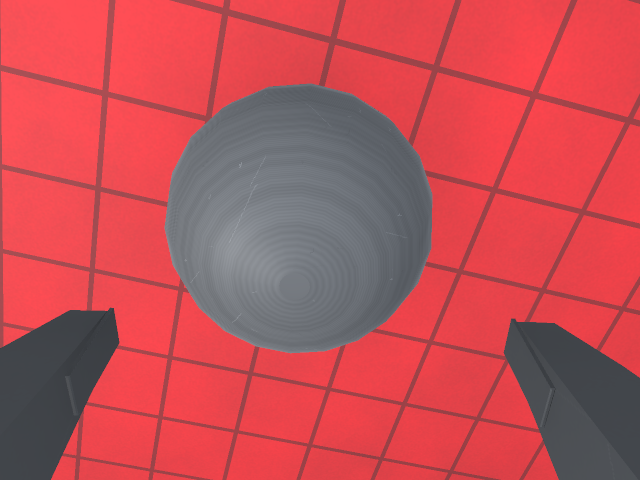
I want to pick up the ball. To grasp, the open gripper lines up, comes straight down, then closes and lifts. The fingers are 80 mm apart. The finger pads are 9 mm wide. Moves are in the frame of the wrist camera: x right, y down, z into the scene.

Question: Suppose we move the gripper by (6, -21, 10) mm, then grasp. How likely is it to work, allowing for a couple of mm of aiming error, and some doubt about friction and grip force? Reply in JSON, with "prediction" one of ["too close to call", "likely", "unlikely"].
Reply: {"prediction": "likely"}

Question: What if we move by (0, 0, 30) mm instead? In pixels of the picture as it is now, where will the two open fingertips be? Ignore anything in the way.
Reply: (161, 306) and (466, 314)
